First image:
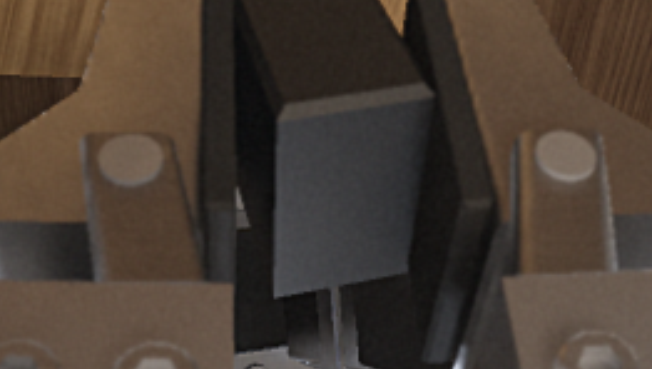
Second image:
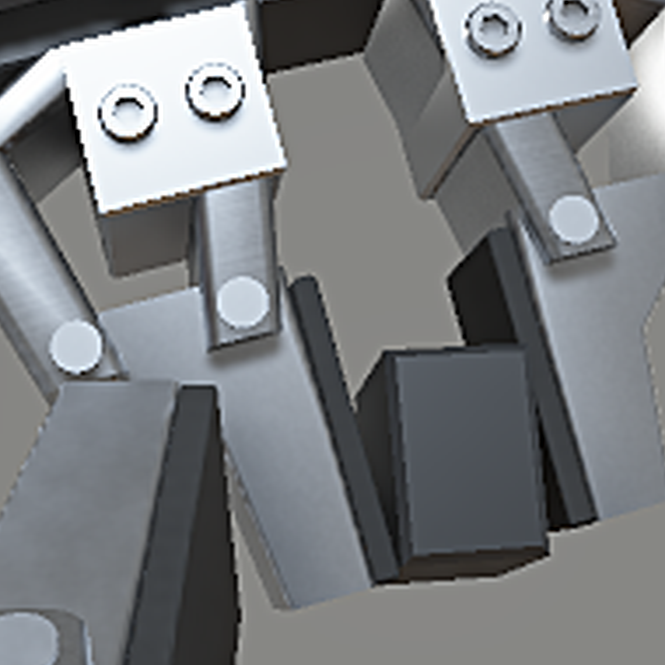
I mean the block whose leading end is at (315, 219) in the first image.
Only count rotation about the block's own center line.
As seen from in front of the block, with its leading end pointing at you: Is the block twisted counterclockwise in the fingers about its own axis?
no
